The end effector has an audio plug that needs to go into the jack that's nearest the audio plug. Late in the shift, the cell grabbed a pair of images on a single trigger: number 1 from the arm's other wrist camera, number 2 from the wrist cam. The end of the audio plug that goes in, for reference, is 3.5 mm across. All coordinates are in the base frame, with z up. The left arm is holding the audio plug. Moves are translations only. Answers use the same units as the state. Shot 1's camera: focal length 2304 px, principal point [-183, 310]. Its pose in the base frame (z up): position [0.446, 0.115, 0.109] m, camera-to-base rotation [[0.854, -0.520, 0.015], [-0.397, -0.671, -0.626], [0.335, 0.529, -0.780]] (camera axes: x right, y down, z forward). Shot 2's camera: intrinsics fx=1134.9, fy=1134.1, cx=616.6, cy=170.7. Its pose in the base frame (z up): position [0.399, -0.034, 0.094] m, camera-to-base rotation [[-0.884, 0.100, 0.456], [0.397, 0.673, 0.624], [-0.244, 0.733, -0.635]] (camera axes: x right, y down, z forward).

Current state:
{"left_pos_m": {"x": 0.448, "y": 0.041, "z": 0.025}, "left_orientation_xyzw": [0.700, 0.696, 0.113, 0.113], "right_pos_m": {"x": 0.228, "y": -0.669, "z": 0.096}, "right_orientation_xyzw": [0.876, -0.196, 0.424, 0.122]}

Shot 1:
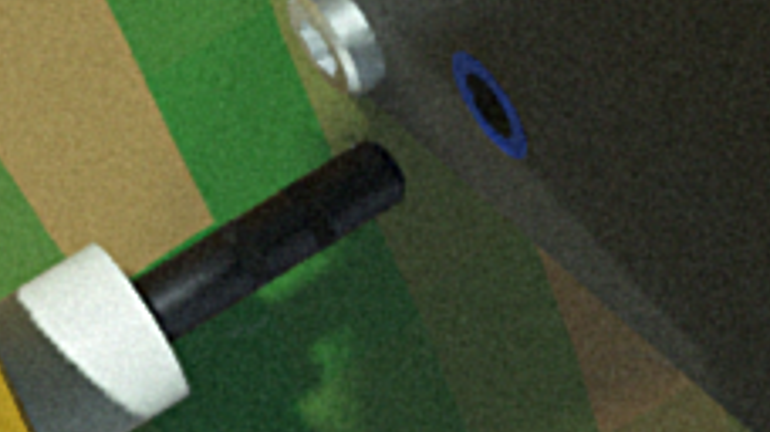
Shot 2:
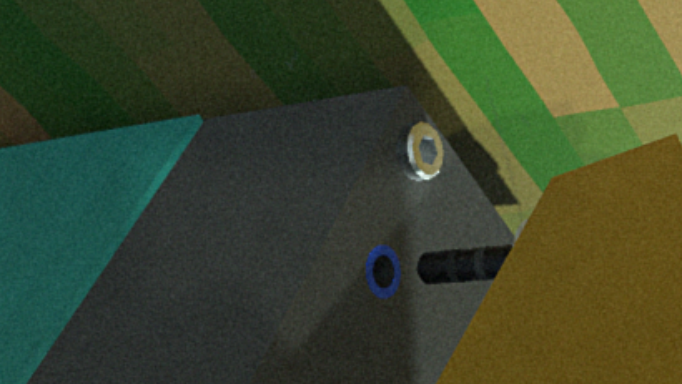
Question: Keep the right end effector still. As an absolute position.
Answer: {"x": 0.228, "y": -0.669, "z": 0.096}
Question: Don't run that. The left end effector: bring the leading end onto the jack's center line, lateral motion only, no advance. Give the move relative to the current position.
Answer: {"x": 0.000, "y": 0.000, "z": 0.000}
